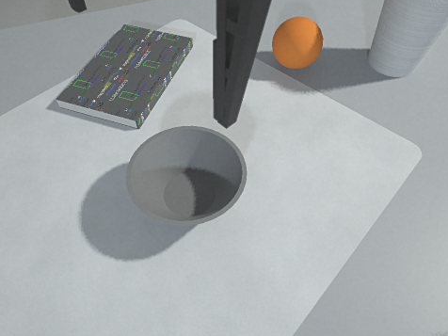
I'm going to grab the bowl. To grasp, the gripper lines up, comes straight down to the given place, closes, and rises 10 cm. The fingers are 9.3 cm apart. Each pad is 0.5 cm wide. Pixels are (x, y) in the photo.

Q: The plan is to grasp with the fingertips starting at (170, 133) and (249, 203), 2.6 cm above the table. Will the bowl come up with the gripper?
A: Yes.
